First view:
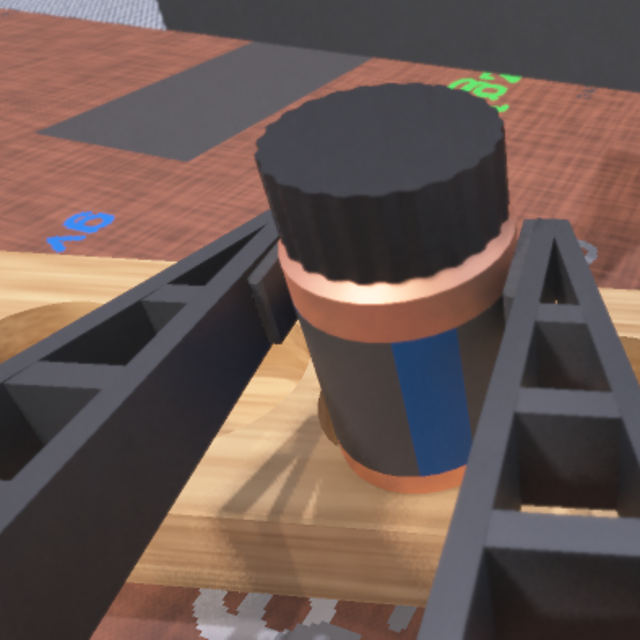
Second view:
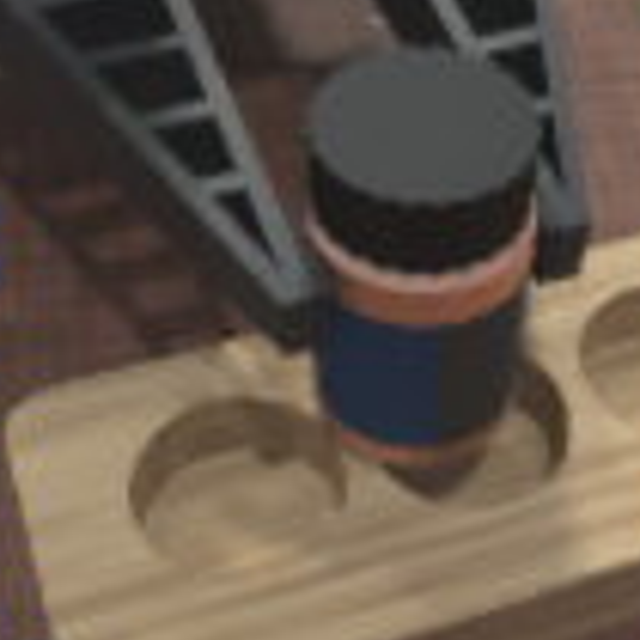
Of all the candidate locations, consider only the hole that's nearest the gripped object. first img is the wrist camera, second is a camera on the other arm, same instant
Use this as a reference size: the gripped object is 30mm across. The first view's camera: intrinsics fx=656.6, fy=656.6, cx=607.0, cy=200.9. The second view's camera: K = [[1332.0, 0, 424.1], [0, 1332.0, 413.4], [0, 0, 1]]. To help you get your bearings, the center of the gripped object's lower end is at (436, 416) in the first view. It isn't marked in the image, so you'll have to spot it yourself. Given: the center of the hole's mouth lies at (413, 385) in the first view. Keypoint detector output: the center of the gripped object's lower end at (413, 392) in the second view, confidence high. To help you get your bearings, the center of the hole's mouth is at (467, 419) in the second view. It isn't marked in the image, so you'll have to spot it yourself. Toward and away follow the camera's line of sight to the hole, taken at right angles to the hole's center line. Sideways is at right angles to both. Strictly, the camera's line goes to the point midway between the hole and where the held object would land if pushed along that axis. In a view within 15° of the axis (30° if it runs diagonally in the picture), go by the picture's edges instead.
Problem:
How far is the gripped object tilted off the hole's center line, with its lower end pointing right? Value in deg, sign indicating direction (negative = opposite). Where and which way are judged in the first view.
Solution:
1
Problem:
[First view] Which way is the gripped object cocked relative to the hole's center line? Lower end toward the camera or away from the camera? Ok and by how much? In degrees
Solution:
Away, 2°
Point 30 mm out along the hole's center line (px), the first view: (387, 245)
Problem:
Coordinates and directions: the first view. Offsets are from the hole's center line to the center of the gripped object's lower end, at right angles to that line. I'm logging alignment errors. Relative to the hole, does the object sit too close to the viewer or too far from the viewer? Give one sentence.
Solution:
It sits too close to the viewer.
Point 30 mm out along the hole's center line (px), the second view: (485, 291)
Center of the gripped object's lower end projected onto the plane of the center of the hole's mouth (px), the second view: (413, 395)
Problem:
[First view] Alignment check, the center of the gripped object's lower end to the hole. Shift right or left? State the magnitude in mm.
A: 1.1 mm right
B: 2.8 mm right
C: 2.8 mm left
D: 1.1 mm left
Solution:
C
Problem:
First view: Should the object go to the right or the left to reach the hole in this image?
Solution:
The left
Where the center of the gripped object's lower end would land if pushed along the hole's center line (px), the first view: (437, 419)
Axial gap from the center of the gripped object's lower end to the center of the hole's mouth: 0.7 mm
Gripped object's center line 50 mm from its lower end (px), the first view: (388, 154)
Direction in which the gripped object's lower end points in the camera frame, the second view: [-0.03, 0.60, 0.80]
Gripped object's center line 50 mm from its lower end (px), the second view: (423, 141)
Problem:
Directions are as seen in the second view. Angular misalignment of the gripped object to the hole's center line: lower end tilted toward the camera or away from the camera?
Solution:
Toward
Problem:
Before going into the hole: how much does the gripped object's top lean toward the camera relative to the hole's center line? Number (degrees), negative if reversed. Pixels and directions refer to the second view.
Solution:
-2
